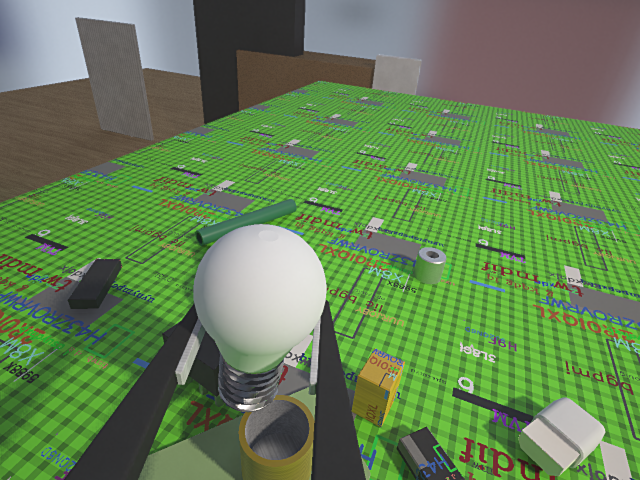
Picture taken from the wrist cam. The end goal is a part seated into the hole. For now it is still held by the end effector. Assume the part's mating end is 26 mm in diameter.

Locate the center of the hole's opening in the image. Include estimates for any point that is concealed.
(277, 427)
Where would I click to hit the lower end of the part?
(248, 386)
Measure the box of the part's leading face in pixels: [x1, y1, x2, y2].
[220, 363, 275, 411]
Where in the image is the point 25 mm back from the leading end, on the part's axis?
(253, 346)
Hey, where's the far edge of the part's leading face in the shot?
(248, 363)
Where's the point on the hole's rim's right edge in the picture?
(309, 424)
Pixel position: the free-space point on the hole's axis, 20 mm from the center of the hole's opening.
(277, 397)
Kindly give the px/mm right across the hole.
2.4
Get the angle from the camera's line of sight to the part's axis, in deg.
36
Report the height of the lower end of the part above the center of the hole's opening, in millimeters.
11
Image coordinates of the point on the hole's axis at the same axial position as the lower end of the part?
(277, 411)
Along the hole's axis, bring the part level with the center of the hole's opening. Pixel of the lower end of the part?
(249, 402)
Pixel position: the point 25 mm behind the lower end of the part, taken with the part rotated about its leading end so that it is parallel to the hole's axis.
(246, 345)
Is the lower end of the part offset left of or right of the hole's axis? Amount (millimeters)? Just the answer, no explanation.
12 mm left
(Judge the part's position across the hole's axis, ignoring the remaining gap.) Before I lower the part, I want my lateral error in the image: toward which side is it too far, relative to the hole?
The left.
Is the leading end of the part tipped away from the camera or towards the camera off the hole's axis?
away
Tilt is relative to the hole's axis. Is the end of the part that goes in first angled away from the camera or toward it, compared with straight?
away
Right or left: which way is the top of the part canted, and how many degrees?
Right, 7 degrees
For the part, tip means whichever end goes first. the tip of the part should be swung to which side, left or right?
right
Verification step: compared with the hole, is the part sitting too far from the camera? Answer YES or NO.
YES
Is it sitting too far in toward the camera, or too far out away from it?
Too far out away from it
